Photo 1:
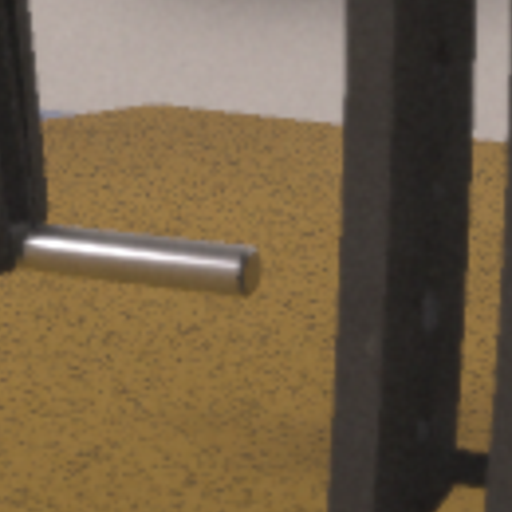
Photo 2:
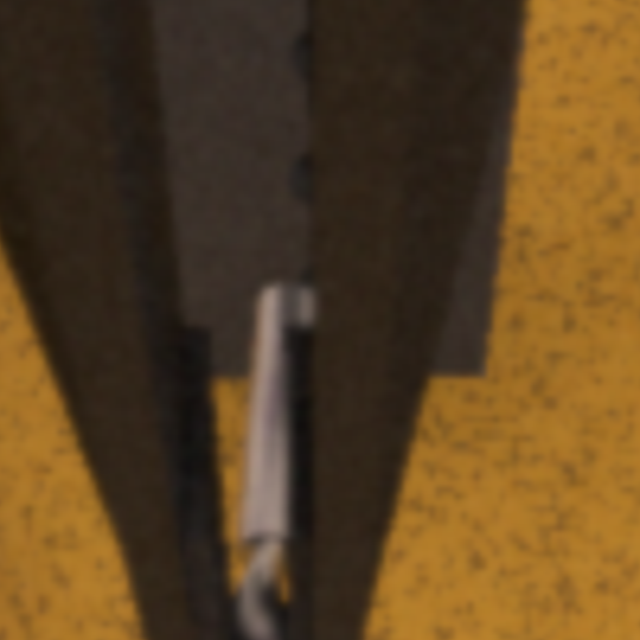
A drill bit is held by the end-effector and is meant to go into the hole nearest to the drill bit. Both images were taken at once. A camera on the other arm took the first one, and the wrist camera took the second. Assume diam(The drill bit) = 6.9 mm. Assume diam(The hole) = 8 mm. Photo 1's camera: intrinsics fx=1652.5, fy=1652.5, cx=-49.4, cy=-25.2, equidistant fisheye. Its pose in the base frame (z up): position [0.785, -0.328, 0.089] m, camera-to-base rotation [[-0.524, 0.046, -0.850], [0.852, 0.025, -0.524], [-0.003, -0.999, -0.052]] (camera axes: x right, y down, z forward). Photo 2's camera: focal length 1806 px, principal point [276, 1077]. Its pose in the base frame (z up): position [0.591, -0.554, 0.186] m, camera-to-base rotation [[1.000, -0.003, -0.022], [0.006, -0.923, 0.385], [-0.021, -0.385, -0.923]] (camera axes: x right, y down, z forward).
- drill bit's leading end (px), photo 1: [253, 272]
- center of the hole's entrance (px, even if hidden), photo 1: [387, 301]
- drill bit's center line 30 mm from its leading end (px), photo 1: [56, 249]
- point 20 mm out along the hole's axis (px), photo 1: [238, 285]
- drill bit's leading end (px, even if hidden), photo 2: [289, 304]
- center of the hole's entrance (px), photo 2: [323, 178]
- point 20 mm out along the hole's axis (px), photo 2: [323, 314]
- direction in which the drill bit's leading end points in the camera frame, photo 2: [0.07, -0.93, 0.37]
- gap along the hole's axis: 19.4 mm
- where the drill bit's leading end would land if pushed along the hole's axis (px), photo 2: [290, 171]
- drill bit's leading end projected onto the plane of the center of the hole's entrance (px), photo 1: [396, 287]
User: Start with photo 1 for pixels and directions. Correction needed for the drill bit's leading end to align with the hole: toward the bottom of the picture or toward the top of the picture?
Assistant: down
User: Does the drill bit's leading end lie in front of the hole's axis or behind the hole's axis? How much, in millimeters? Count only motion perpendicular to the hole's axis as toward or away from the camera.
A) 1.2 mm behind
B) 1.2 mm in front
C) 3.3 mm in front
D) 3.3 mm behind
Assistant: D
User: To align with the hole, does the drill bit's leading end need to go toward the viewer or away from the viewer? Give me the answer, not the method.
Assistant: toward
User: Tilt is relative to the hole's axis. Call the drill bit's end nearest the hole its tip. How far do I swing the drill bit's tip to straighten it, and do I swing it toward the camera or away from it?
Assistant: 4°, away from the camera
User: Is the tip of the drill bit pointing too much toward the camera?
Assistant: Yes
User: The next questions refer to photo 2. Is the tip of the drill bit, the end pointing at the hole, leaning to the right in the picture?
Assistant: Yes
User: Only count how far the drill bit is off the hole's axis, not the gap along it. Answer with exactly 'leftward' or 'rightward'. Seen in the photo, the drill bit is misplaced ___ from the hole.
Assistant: leftward
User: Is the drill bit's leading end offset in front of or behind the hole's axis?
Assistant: in front
